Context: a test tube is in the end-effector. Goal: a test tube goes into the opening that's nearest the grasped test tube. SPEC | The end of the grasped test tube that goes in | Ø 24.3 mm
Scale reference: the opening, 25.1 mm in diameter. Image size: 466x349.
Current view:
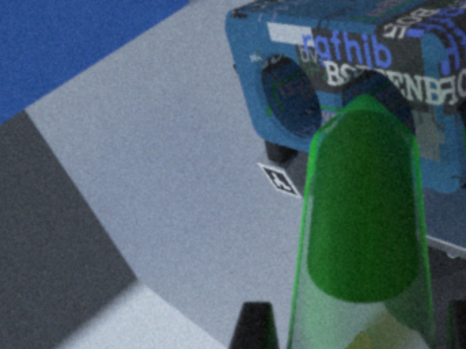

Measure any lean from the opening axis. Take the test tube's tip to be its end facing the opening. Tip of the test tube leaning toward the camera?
No
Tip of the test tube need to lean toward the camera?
Yes
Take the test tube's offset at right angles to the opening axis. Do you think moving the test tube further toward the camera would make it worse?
Yes
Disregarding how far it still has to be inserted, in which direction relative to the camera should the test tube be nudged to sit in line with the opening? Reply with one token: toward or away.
away
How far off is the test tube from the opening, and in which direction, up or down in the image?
3.8 mm up
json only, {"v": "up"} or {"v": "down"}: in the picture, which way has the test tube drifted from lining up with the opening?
{"v": "up"}
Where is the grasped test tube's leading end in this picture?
[365, 105]
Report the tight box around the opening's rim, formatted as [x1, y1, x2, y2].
[338, 70, 411, 163]
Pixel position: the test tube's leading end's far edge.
[357, 113]
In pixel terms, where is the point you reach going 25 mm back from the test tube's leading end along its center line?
[364, 166]
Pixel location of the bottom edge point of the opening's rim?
[398, 162]
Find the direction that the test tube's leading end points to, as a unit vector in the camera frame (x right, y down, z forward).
[0.00, -0.70, 0.72]
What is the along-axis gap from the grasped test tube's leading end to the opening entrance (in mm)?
3.1 mm
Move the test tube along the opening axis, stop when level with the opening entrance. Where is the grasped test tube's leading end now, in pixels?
[373, 100]
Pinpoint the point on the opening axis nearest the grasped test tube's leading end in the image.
[365, 123]
